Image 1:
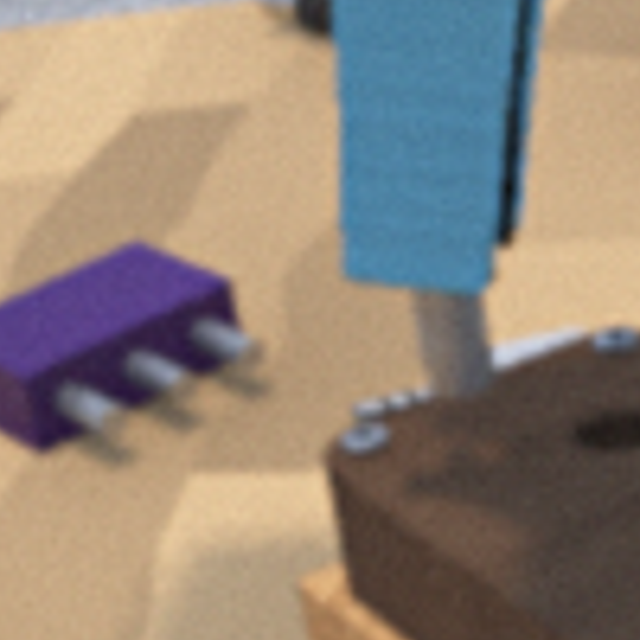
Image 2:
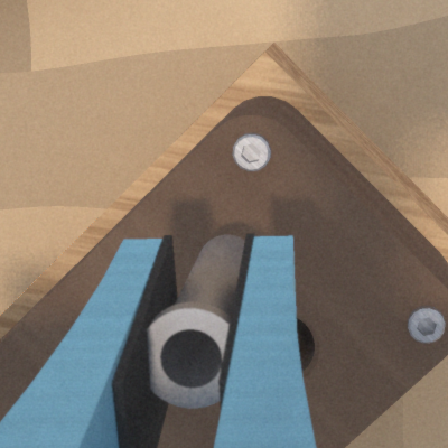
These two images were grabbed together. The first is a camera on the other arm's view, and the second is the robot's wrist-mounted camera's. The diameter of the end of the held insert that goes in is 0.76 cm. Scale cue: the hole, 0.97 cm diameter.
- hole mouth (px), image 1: [617, 428]
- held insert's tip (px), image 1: [461, 382]
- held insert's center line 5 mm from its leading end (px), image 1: [454, 340]
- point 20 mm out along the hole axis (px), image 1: [597, 264]
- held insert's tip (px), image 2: [227, 263]
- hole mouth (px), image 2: [279, 348]
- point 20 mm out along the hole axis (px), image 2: [265, 411]
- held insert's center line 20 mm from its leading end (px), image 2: [208, 314]
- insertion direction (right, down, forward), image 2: [0.03, -0.19, 0.98]
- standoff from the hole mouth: 9.1 mm
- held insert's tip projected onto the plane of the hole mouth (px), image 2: [236, 243]
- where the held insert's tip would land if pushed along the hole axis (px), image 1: [472, 455]
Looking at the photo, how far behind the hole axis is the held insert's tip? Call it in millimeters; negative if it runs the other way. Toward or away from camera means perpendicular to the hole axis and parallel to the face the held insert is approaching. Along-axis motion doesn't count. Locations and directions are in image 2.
-12.6
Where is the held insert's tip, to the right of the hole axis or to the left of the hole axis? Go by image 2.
left
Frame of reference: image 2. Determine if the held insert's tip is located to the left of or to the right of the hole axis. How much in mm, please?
10.0 mm left
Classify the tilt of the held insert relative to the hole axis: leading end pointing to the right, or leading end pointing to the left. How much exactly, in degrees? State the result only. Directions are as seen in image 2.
1° left
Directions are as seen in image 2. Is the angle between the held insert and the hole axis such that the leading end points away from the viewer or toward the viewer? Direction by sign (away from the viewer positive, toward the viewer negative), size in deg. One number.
2
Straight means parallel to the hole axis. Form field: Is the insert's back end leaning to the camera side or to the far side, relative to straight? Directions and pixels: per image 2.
The back end leans 2° to the camera side.
